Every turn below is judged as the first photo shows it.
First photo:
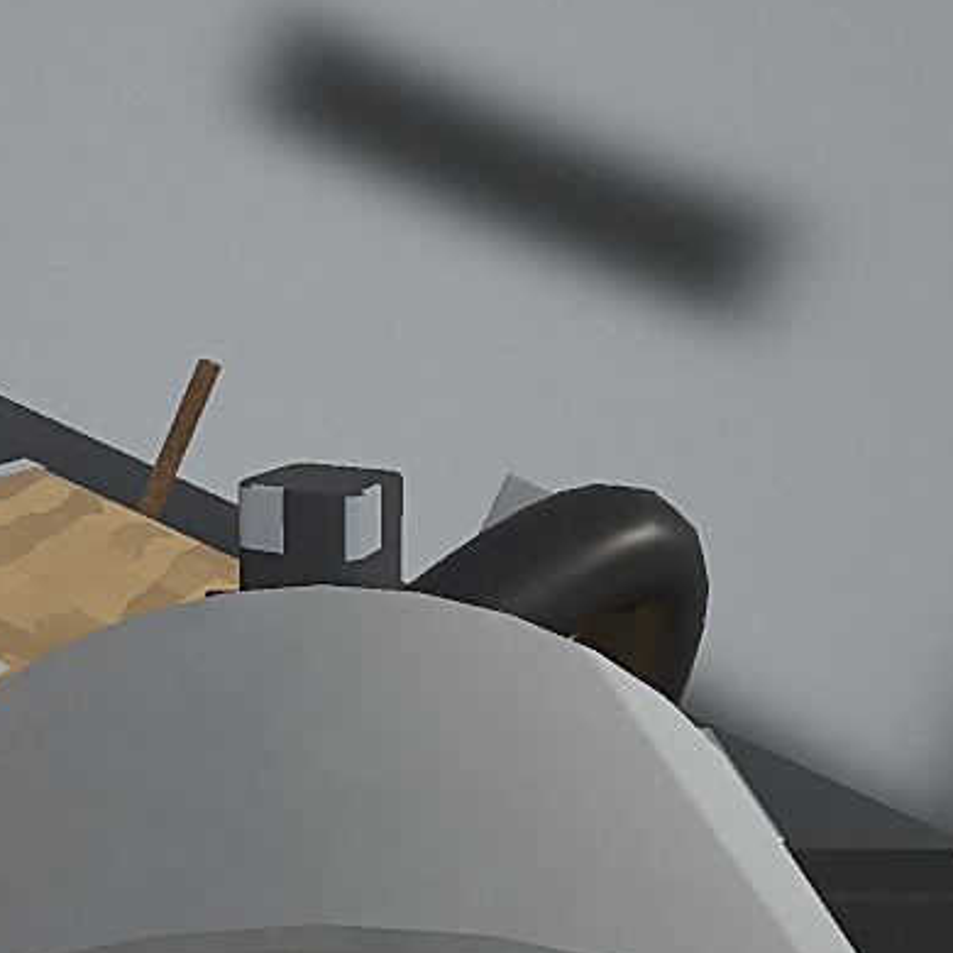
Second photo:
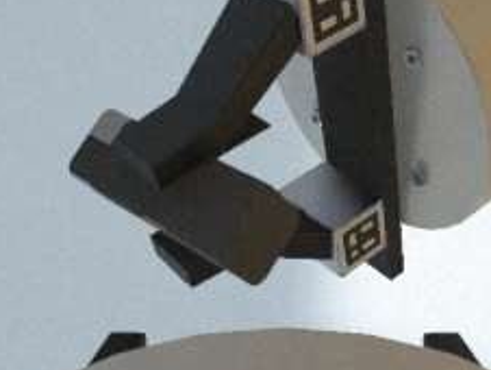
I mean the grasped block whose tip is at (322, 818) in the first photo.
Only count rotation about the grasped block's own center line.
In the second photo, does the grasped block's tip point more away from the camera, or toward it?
toward

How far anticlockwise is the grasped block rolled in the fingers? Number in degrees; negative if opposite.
-28

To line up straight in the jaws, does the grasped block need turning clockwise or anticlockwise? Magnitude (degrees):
anticlockwise, 28°
